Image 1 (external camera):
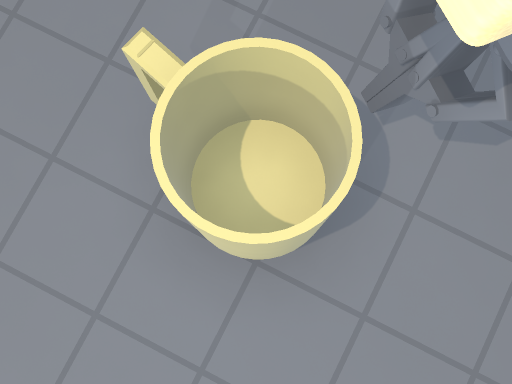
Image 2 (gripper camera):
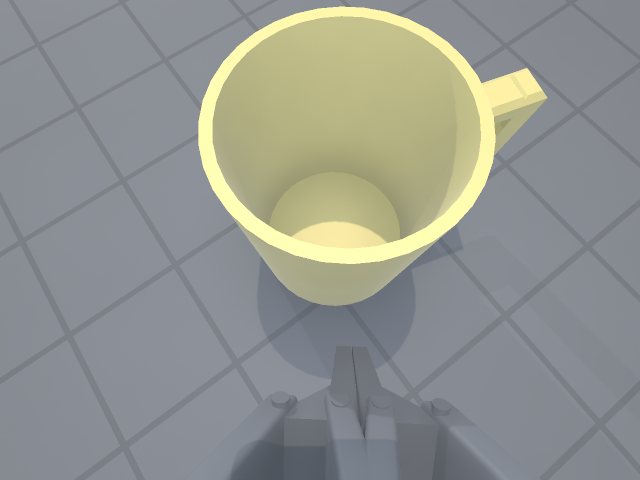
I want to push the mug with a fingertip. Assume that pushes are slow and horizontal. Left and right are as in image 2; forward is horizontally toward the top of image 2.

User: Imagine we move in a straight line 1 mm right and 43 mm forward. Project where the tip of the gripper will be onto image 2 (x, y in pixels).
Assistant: (349, 254)

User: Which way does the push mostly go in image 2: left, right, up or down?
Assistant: up

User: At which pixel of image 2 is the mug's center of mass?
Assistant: (351, 197)

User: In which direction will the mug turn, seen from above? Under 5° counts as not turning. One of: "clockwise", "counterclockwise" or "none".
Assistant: none
